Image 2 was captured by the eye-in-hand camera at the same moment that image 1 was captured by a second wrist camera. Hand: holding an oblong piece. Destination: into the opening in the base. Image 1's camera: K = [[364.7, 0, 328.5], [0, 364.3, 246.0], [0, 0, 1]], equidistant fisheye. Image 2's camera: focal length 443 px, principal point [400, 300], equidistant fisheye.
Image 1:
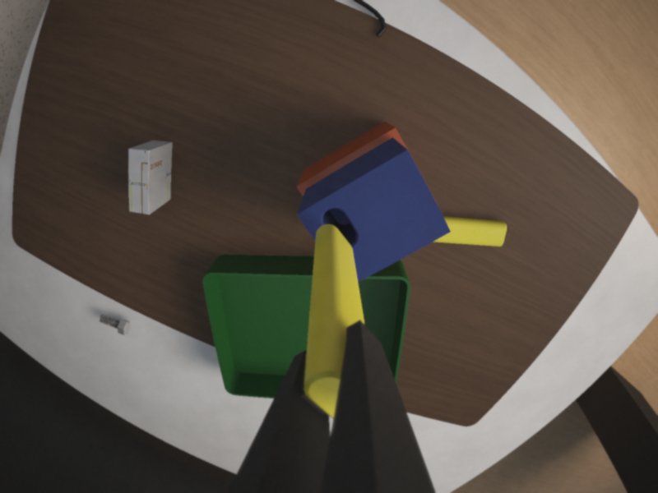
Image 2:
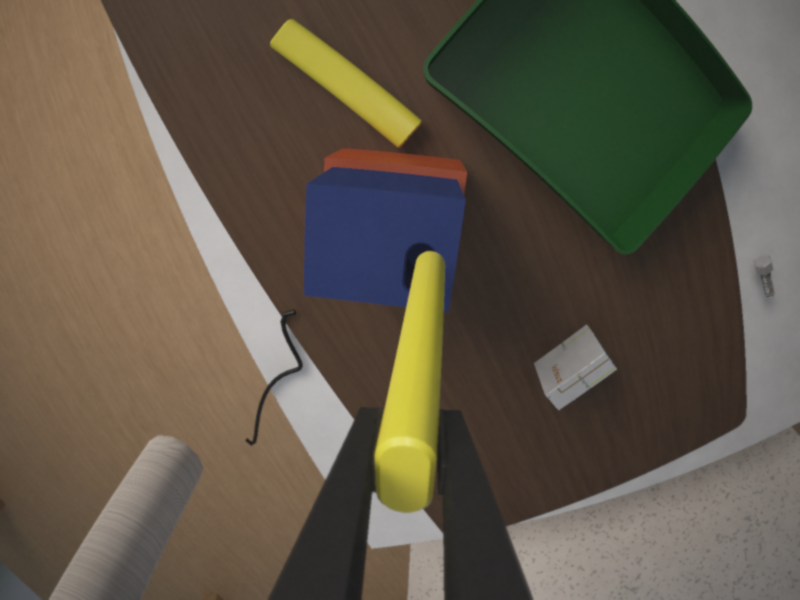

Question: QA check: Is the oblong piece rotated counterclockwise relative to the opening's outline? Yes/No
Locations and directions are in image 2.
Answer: Yes
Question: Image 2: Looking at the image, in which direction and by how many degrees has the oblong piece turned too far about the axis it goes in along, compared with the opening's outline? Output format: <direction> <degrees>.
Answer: counterclockwise 4.7
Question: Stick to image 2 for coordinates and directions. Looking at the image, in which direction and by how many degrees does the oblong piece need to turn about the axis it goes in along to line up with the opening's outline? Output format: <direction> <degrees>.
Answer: clockwise 4.7
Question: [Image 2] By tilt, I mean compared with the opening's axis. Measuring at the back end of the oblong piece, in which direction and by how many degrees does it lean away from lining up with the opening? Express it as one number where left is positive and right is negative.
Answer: +2.6°
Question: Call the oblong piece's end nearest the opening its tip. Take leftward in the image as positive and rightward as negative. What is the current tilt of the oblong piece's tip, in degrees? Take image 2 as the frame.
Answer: -2.6°
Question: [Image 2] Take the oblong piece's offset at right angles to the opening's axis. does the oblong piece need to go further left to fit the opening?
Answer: yes
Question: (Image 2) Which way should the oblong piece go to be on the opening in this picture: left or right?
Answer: left
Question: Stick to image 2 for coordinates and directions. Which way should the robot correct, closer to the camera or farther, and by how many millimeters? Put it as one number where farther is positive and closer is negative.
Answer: +1.3 mm
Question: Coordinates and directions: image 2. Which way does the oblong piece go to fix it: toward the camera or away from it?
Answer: Away from the camera, 1.3 mm.
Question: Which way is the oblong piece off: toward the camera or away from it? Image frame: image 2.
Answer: Toward the camera, 1.3 mm.
